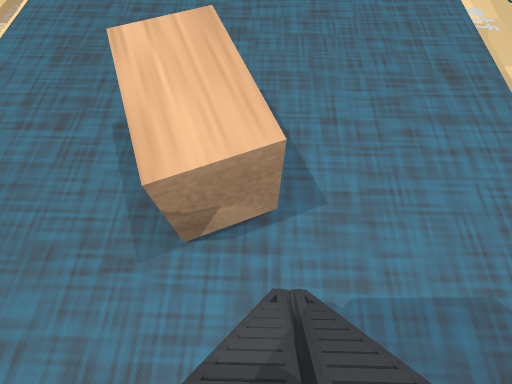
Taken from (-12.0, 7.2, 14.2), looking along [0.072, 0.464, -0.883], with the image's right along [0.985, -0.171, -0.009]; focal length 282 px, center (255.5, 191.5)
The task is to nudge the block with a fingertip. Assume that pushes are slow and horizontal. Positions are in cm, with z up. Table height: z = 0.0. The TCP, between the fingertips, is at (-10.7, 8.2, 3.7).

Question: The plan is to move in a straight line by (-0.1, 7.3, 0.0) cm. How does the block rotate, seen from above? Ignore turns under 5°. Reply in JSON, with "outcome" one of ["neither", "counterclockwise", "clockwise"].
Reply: {"outcome": "counterclockwise"}

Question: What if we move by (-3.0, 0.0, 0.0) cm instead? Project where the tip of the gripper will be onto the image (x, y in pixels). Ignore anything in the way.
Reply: (202, 317)

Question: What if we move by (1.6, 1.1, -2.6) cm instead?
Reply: (312, 277)

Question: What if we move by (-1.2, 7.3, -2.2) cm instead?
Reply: (231, 167)
